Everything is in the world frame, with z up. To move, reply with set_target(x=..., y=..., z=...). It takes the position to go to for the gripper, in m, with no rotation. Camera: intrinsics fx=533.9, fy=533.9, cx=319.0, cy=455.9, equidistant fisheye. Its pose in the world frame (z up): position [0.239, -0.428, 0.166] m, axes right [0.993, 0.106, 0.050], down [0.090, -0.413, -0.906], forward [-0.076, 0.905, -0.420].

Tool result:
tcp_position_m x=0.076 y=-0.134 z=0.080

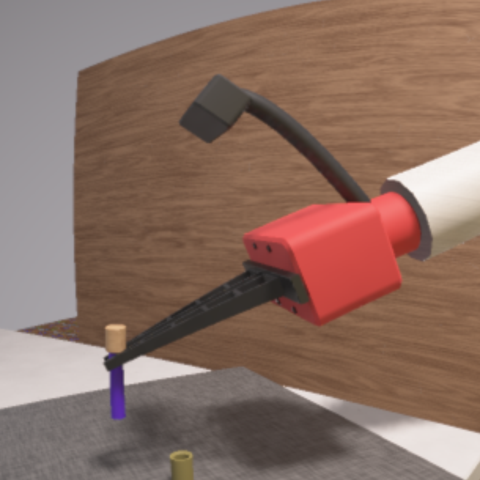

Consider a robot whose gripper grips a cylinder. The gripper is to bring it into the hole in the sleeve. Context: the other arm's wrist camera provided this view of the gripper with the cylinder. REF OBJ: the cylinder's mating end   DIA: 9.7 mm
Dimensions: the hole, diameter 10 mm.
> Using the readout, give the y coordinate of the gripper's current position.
-0.134
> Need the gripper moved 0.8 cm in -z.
set_target(x=0.076, y=-0.134, z=0.072)
